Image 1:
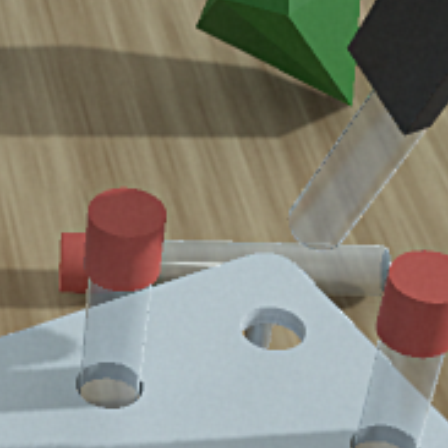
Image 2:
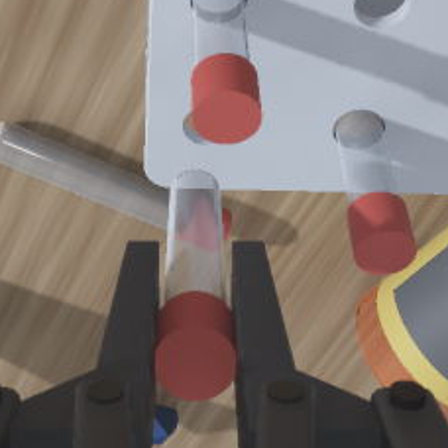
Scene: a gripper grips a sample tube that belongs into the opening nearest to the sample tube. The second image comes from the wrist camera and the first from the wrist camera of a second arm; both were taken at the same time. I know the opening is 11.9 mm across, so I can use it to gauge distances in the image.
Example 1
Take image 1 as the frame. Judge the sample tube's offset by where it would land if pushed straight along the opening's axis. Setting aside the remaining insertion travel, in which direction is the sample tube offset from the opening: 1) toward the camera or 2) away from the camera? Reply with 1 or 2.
2

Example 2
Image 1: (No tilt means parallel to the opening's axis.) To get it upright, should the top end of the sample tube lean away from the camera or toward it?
away

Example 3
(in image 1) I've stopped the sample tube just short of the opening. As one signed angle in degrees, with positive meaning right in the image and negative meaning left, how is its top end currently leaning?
16°

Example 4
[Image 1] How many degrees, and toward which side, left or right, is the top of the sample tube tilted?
16 degrees, right
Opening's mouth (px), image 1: x=273, y=328
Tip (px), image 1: x=314, y=226
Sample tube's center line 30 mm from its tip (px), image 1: x=389, y=124
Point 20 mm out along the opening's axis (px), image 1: x=289, y=241
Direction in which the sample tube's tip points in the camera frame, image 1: [-0.21, 0.41, 0.89]
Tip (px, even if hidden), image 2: x=195, y=191
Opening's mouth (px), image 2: x=208, y=125
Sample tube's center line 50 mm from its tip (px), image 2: x=195, y=306
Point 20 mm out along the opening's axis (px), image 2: x=211, y=187
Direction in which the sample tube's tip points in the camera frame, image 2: [0.00, -0.27, 0.96]
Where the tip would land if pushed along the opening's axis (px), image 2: x=192, y=119
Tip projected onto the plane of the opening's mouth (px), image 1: x=294, y=328

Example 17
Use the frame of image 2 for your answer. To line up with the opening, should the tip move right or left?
Right

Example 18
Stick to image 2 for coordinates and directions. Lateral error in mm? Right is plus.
-3 mm
